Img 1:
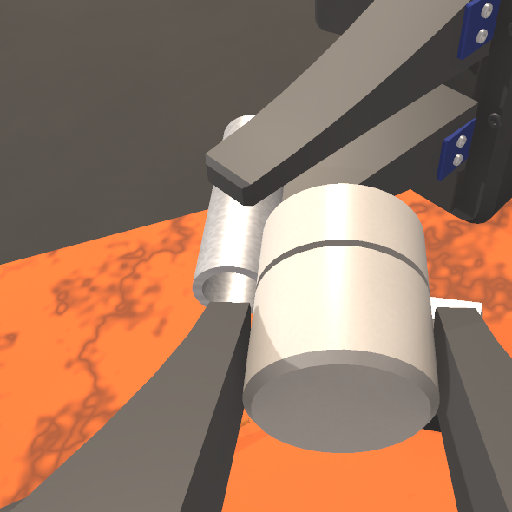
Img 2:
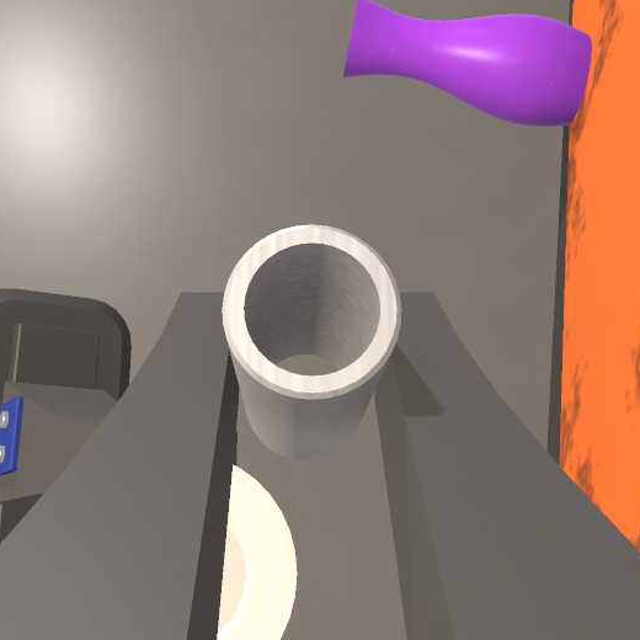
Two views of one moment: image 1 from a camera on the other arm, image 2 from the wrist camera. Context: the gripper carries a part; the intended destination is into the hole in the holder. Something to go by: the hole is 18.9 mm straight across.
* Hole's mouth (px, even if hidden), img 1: (343, 242)
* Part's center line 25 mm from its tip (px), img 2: (307, 365)
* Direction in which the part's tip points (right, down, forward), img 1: [0.00, 0.71, -0.70]
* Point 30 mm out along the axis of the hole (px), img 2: (149, 573)
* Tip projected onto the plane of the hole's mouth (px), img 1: (232, 292)
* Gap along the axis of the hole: 0.1 mm
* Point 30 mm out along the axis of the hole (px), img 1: (345, 147)
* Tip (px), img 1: (232, 291)
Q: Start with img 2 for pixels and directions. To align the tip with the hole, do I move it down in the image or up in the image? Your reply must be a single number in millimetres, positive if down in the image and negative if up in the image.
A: 24.4
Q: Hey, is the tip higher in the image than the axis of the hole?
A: Yes
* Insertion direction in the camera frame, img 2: [-0.03, 0.36, 0.93]
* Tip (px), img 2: (305, 399)
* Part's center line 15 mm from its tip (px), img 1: (240, 241)
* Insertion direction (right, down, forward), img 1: [0.00, 0.71, -0.70]
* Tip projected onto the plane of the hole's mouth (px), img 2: (305, 399)
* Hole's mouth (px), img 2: (178, 574)
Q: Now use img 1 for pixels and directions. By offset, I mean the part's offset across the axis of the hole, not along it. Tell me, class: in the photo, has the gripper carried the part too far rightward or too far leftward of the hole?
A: It has carried it too far leftward.
